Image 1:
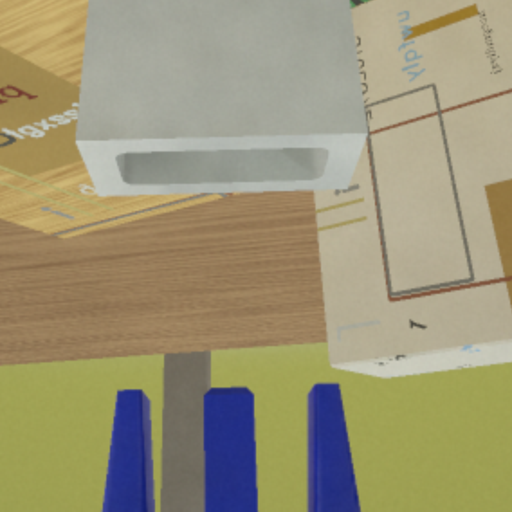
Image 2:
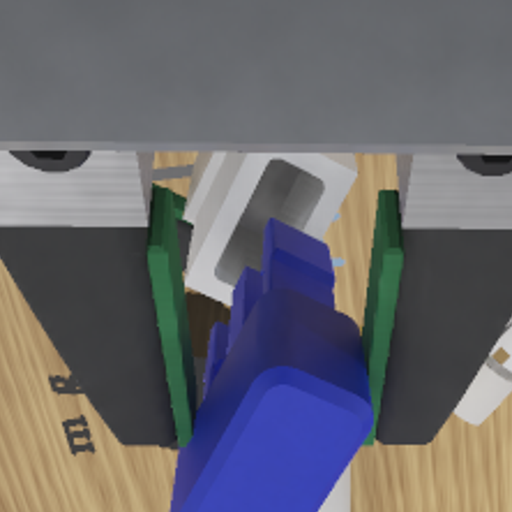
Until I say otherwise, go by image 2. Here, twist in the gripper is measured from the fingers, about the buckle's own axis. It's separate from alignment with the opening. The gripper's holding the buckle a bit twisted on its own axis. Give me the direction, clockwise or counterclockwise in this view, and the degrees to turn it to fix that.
Counterclockwise, 26.8°
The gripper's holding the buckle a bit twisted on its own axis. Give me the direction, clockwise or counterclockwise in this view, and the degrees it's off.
Clockwise, 26.8°
